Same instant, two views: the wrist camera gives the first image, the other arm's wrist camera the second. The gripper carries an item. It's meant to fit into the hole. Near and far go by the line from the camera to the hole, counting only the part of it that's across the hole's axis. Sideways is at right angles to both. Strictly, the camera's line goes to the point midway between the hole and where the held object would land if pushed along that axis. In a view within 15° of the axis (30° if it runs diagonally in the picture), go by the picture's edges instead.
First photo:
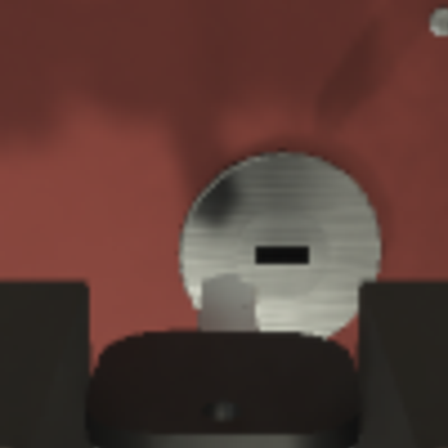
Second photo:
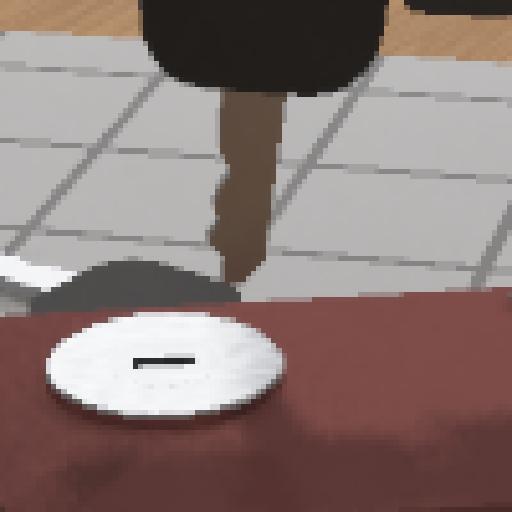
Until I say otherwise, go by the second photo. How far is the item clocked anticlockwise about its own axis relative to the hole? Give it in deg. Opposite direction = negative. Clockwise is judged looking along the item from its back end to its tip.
0
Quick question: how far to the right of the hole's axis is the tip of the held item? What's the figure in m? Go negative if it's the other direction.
0.0080
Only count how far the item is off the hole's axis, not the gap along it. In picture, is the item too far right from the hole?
Yes
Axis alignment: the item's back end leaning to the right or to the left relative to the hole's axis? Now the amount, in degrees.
right, 7°
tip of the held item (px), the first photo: (231, 282)
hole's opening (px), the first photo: (282, 255)
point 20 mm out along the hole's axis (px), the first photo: (307, 298)
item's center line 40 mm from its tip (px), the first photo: (223, 409)
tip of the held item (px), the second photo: (230, 280)
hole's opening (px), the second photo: (164, 361)
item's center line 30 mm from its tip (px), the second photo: (262, 15)
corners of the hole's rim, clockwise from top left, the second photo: (132, 359), (194, 355), (196, 364), (133, 368)
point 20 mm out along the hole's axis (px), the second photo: (159, 196)
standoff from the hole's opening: 0.0091 m
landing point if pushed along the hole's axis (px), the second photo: (231, 354)
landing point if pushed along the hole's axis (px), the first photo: (224, 263)
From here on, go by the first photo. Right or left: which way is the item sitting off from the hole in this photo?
left
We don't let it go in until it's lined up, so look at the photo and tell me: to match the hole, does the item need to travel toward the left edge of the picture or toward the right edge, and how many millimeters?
Toward the right edge, 7.7 mm
